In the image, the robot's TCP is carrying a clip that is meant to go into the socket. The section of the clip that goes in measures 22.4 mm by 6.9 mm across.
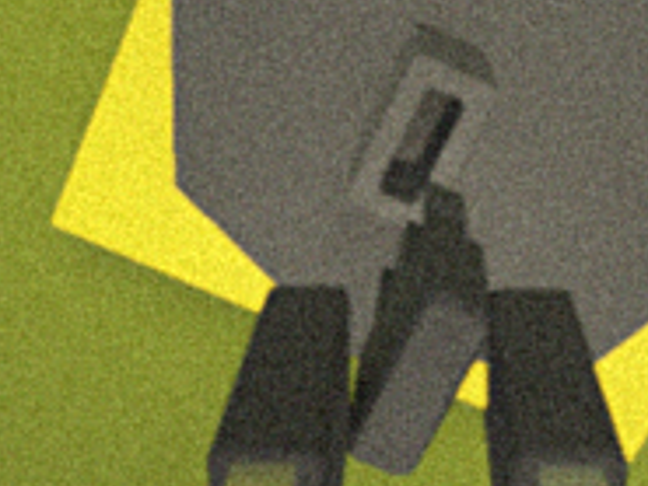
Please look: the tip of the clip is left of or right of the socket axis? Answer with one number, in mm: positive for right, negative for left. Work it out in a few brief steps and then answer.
Tip at (421, 236), socket at (420, 147)
Gap along the axis ≈ 20.0 mm
Pushed straight in, it lands at (421, 194)
Its miss has a component of 1.6 px right
Scale that way ≈ 5.11 px/mm
Offset = 1.6 / 5.11 = 0.3 mm
Final answer: 0.3
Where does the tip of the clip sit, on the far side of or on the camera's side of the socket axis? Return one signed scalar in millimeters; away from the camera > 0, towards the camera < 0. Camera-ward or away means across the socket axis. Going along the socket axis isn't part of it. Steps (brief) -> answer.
Tip at (421, 236), socket at (420, 147)
Gap along the axis ≈ 20.0 mm
Pushed straight in, it lands at (421, 194)
Its miss has a component of 46.9 px away from the camera
Scale that way ≈ 4.81 px/mm
Offset = 46.9 / 4.81 = 9.8 mm
Final answer: 9.8
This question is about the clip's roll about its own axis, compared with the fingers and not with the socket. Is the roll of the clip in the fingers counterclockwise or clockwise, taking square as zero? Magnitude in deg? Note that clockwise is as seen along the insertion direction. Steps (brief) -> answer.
Across its tip, its midline runs from (403, 228) to (439, 244)
Square in the fingers, that would run from (401, 235) to (441, 236)
So it's rolled about 25° clockwise
Final answer: 25° clockwise
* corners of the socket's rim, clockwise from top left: (427, 84), (467, 102), (414, 207), (375, 190)
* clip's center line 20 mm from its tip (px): (420, 290)
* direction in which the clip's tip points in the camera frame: [0.02, -0.25, 0.97]
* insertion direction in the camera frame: [0.02, -0.26, 0.97]
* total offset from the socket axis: 9.8 mm
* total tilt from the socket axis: 0°
